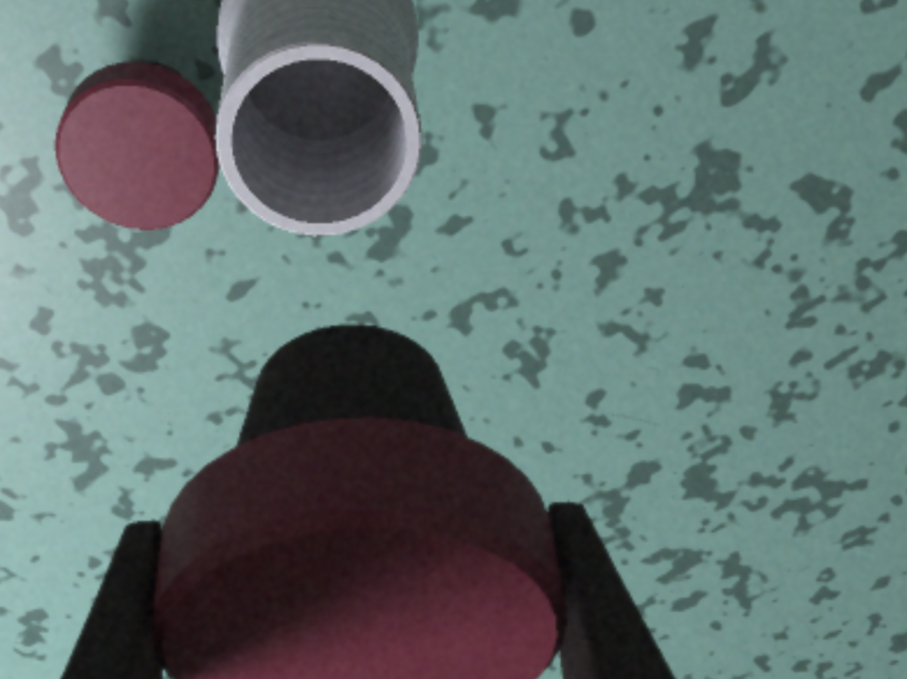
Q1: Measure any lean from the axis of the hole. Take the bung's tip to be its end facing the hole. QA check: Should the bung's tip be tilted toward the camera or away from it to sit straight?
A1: The tip should be tilted 7° away from the camera.
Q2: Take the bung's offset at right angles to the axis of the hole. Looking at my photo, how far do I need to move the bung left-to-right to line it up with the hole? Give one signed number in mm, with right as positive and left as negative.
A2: -2.8 mm
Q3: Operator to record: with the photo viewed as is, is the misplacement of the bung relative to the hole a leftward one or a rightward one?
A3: Rightward
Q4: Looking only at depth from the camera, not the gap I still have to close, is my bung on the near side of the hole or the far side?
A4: It's on the near side.
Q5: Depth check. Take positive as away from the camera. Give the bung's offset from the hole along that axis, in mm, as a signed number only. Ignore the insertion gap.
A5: -0.7
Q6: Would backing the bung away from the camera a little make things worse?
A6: No
